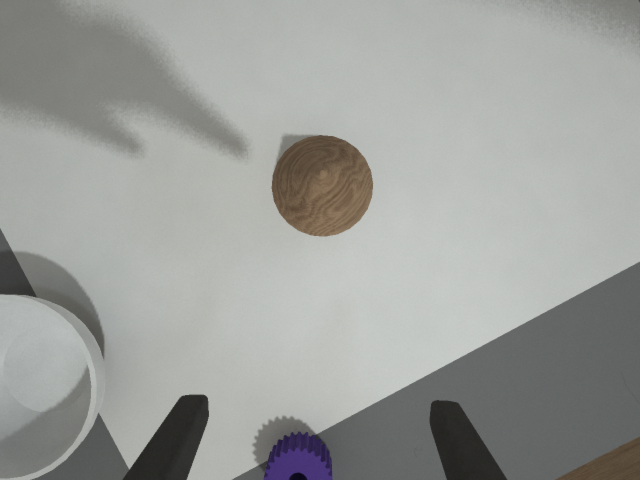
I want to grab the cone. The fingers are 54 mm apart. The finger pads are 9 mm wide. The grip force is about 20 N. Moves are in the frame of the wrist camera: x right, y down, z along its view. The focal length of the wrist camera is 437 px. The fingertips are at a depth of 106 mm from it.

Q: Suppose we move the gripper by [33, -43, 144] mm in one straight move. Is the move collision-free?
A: Yes

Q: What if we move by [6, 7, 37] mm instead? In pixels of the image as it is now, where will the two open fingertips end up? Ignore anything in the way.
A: [255, 385] and [420, 389]

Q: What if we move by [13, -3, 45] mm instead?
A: [278, 349] and [434, 353]
